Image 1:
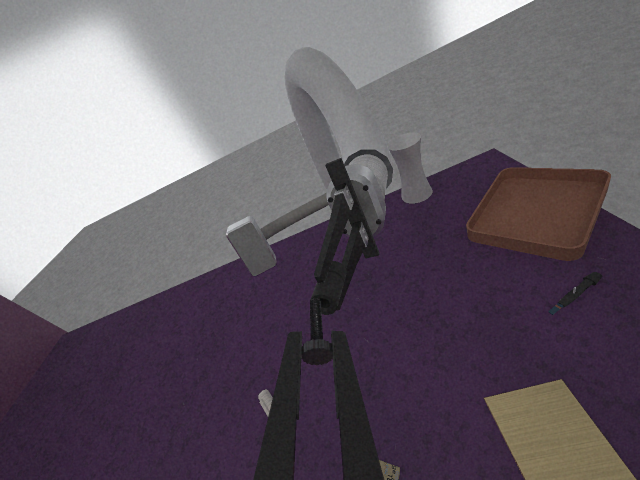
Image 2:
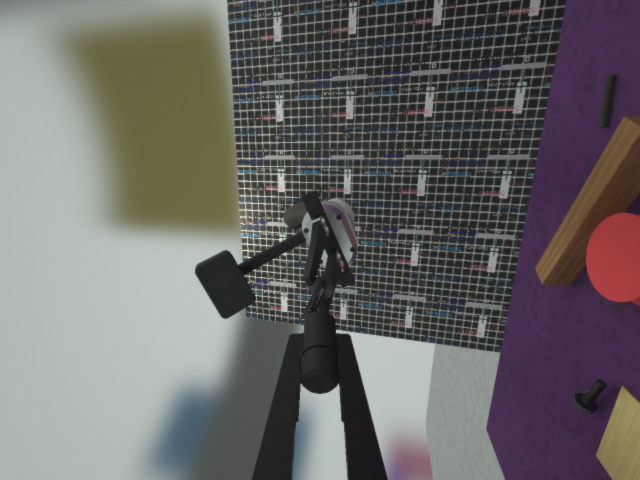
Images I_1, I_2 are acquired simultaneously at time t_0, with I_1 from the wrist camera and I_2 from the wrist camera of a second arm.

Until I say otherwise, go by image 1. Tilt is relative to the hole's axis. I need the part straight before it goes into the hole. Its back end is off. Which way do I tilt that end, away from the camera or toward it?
Toward the camera.
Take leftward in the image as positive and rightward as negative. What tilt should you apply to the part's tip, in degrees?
-17.6°
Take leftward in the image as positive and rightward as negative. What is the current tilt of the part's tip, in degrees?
17.6°
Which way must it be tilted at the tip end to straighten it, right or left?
right
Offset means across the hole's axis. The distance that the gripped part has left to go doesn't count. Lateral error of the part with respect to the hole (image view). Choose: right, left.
Left
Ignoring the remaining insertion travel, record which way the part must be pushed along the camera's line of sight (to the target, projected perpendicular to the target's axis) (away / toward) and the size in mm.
Away, 4 mm
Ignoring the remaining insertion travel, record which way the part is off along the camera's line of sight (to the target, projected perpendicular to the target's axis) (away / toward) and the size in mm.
Toward, 4 mm
